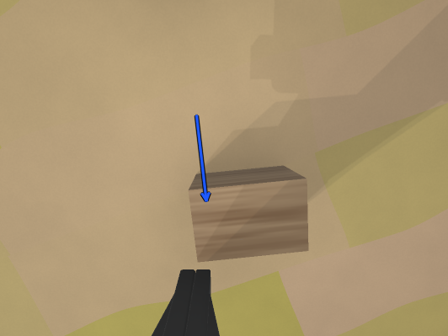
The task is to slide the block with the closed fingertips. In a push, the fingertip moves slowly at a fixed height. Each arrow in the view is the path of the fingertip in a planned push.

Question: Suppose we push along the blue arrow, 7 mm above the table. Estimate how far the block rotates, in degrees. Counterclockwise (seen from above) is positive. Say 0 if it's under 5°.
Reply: 34
